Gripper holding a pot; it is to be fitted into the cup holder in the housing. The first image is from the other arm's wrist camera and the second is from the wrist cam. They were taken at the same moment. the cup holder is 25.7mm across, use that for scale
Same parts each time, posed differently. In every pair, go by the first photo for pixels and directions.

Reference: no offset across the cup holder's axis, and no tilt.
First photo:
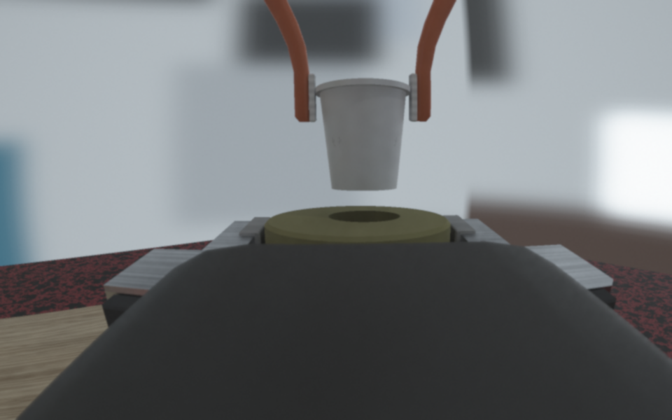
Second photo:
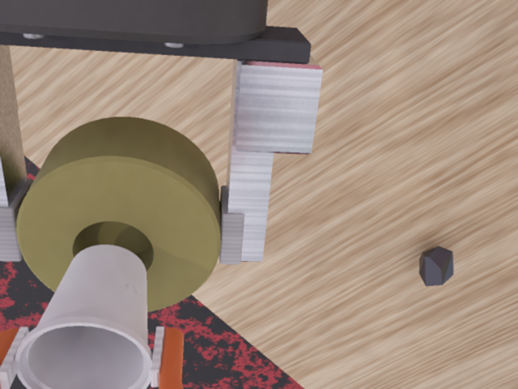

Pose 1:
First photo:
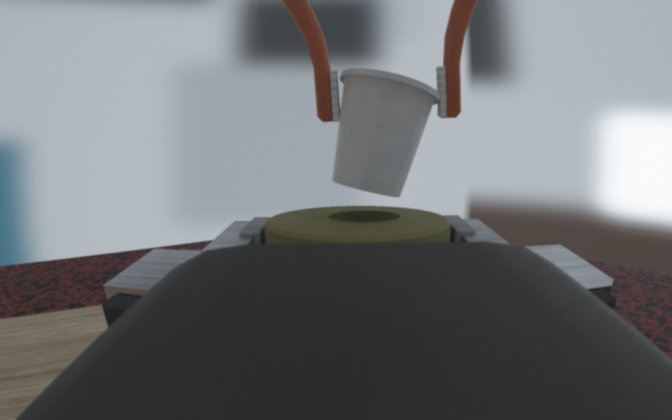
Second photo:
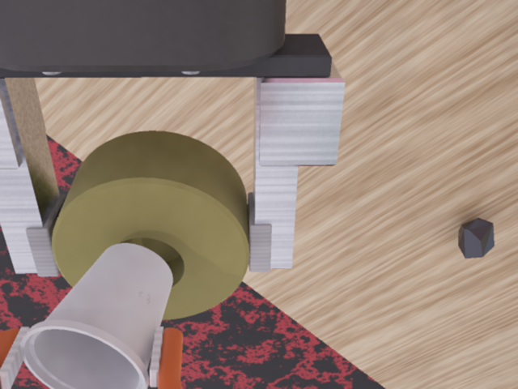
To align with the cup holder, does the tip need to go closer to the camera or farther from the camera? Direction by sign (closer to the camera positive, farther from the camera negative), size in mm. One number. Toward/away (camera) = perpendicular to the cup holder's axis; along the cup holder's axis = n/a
-8.4
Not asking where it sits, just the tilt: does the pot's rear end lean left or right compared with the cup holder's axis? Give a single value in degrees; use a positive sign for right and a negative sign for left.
14
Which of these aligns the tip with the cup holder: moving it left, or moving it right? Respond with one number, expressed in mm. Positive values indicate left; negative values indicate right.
0.7
